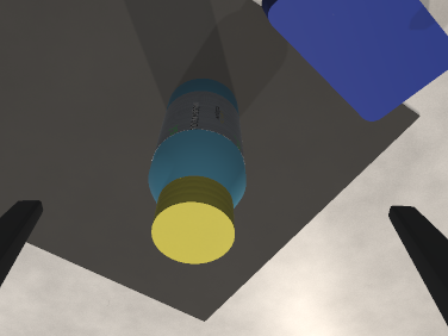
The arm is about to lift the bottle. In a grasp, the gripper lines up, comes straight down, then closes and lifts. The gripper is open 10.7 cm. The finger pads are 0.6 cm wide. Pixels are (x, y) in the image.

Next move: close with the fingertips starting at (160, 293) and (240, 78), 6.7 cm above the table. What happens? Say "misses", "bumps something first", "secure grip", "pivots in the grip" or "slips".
secure grip
